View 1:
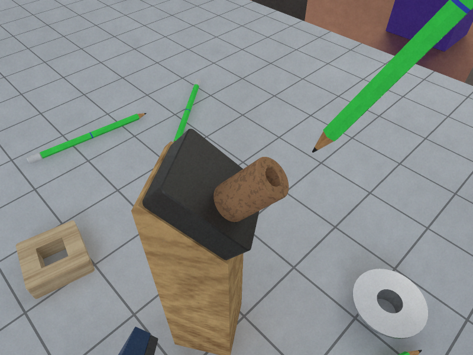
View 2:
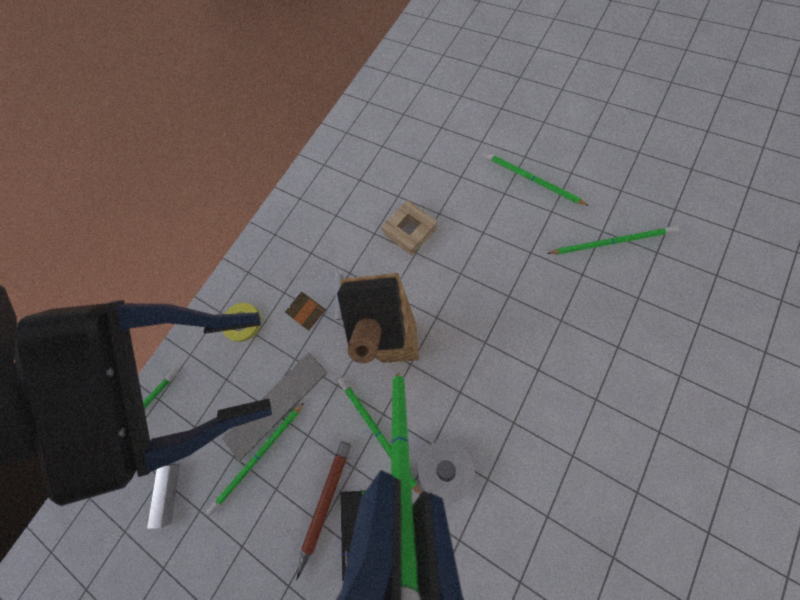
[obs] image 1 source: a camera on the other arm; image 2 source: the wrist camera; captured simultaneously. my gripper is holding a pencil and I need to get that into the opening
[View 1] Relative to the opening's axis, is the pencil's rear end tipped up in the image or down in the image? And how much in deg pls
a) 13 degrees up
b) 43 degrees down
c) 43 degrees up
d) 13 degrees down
a

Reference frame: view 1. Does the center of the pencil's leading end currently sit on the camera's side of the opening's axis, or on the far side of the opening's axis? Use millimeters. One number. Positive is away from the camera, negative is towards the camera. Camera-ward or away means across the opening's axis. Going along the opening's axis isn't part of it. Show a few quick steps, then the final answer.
View 1: leading end at (312, 152), opening at (273, 176)
View 2: leading end at (398, 372), opening at (361, 351)
Let g be the gap along the axis, d the offset away from view 1's camera, and s the offset downward in view 1
s ≈ -0.6 mm
In view 1 it looks 19.7 mm out along the axis: 0.82 g + 0.57 d = 19.7
In view 2 it looks 24.5 mm across the axis (right is positive): 0.99 d - 0.15 s = 24.5
Solving: g = 6.9 mm, d = 24.7 mm
So: 24.7

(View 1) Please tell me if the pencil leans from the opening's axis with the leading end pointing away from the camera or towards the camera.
away
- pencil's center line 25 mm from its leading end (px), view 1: (354, 110)
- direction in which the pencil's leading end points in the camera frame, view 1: [-0.49, 0.59, 0.64]
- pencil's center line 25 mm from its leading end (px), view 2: (398, 392)
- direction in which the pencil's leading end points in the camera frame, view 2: [-0.01, -0.19, 0.98]
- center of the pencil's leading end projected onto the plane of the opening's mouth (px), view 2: (399, 366)
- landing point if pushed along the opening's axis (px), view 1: (300, 159)
